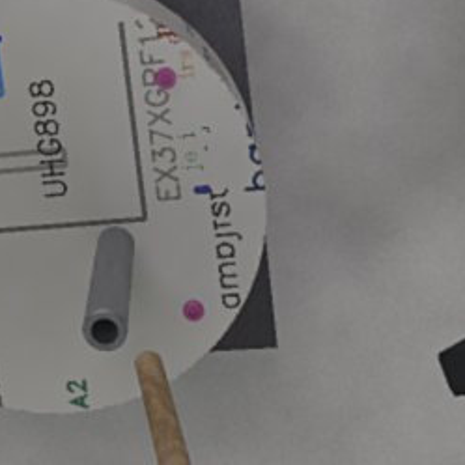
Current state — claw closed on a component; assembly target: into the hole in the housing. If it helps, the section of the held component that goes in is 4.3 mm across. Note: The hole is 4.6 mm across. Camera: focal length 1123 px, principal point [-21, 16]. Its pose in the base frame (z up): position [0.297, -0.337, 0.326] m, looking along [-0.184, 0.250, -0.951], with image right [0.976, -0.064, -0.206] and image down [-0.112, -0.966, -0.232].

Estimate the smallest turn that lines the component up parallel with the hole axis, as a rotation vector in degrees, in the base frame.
[-8, -8, -3]
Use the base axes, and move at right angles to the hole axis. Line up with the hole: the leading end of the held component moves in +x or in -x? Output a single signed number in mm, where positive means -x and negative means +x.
7.1
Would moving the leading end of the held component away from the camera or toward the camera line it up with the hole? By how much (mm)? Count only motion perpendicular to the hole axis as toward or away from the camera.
0.5 mm away
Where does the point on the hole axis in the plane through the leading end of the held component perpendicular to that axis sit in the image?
[101, 358]
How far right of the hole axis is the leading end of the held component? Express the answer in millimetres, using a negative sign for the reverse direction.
7.2
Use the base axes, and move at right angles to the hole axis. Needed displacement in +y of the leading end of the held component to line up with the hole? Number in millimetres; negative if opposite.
0.9
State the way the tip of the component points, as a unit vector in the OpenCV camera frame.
[0.00, -0.27, 0.96]
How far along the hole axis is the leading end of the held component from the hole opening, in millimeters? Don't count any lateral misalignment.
9.6 mm
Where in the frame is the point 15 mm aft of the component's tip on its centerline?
[163, 420]
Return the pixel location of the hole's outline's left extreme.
[90, 329]
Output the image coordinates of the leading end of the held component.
[147, 361]
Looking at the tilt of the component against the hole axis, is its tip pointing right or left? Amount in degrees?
9.8° left
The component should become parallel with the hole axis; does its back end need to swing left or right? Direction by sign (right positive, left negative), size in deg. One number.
-9.8
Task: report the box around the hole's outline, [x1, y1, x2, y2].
[90, 318, 118, 344]
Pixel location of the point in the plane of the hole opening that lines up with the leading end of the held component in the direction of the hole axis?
[149, 334]
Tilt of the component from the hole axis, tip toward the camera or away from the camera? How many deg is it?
5.7° toward
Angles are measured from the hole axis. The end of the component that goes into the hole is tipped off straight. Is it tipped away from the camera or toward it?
toward
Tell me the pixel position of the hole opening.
[104, 331]
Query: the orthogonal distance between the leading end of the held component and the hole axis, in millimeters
7.2
